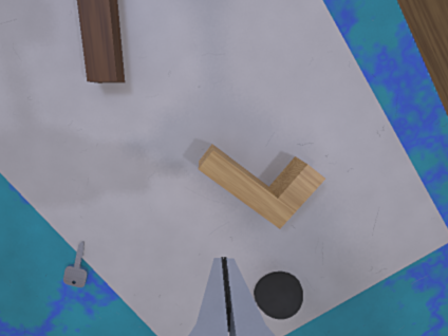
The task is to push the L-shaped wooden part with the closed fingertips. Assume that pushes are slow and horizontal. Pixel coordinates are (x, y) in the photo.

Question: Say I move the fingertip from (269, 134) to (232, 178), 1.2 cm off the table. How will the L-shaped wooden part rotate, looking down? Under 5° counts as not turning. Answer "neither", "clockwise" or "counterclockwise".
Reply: counterclockwise
